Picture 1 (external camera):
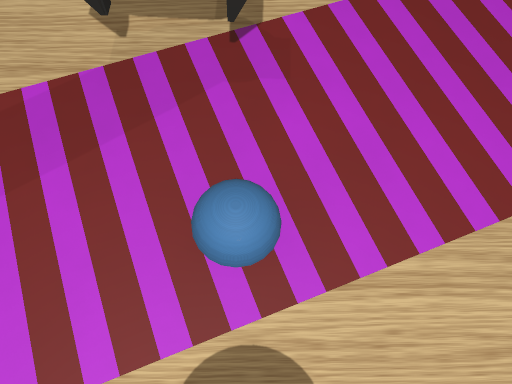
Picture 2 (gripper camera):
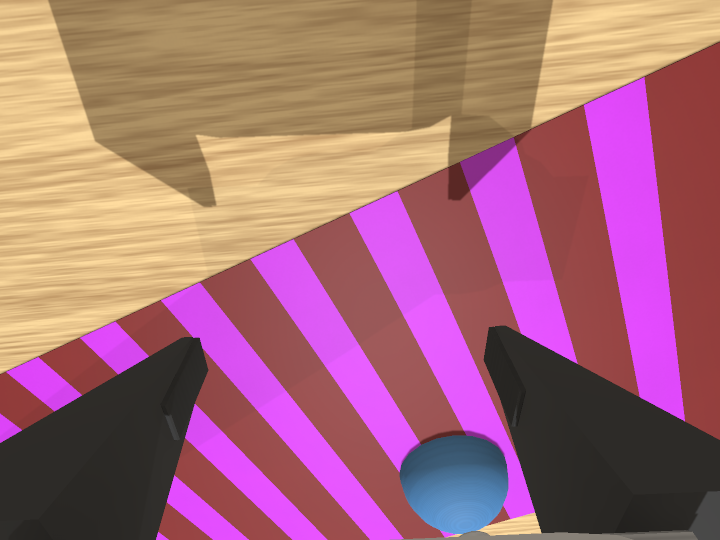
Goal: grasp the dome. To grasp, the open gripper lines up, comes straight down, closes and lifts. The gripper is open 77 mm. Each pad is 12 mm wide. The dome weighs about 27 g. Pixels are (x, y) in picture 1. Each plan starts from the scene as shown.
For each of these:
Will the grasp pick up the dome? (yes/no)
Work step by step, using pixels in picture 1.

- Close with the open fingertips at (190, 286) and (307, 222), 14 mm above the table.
Way in: clear.
The fingers overlap it by 7 mm from their tips.
They meet a corner or a slope.
That's too steep for friction to hold.
Answer: no

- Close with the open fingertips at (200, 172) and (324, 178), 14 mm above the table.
Way in: clear.
The fingers overlap it by 3 mm from their tips.
They only catch its edge, so the first finger pushes it aside.
Answer: no
